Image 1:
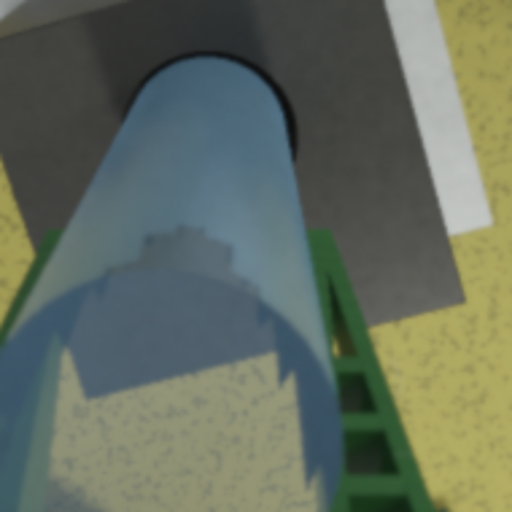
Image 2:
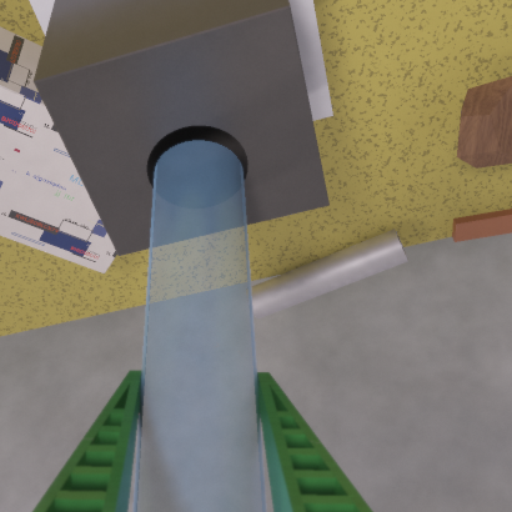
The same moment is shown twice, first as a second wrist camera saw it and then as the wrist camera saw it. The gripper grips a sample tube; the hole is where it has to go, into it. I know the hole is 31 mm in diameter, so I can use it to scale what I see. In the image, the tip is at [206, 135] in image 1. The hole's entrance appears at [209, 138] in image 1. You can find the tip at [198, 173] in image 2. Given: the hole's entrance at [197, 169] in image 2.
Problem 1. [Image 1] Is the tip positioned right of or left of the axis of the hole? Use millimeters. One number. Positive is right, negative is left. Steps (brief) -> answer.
Tip at [206, 135], hole at [209, 138]
Gap along the axis ≈ 1.2 mm
Pushed straight in, it lands at [207, 133]
Its miss has a component of 3.2 px left
Scale that way ≈ 5.77 px/mm
Offset = 3.2 / 5.77 = 0.6 mm
Answer: -0.6

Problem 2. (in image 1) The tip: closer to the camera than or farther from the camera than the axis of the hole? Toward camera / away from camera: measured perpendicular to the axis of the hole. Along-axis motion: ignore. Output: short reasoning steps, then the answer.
Image 1: tip at [206, 135], hole at [209, 138]
Image 2: tip at [198, 173], hole at [197, 169]
Let g be the gap along the axis, d the offset away from image 1's camera, and s the offset to the right in image 1
s ≈ -0.6 mm
In image 1 it looks -0.4 mm out along the axis: 0.27 g + 0.96 d = -0.4
In image 2 it looks 1.5 mm out along the axis: 0.58 g - 0.77 d - 0.26 s = 1.5
Solving: g = 1.3 mm, d = -0.8 mm
Answer: Closer

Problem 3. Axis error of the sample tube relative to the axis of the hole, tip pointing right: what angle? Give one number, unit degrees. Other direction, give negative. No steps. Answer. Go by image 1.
-1

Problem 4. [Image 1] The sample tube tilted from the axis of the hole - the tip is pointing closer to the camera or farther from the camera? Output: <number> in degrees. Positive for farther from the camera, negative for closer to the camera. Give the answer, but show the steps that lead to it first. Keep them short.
Tip at [206, 135]
50 mm back along its center line: [196, 201]
If it were straight, that would be at [181, 230]
The difference has a component of 31.0 px closer to the camera
At about 7.06 px/mm, that's 31.0 / 7.06 = 4.4 mm
Its tail end leans asin(4.4 / 50) = 5° that way, so its tip points farther from the camera
Answer: 5

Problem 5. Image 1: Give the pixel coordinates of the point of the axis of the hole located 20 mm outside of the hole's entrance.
[201, 170]

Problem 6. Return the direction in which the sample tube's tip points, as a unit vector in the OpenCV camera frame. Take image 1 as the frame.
[0.00, -0.18, 0.98]

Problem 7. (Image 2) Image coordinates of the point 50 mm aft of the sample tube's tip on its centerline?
[199, 300]

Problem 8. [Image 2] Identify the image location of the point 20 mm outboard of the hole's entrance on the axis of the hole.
[200, 210]

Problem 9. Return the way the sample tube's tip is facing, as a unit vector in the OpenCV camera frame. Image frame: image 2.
[0.02, -0.73, 0.68]

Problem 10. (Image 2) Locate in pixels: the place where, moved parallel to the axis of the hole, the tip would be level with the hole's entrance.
[198, 171]

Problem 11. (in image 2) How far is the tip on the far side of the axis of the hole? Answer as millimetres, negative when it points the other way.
0.9

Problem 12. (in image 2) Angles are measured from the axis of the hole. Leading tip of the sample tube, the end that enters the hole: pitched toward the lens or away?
Toward the lens
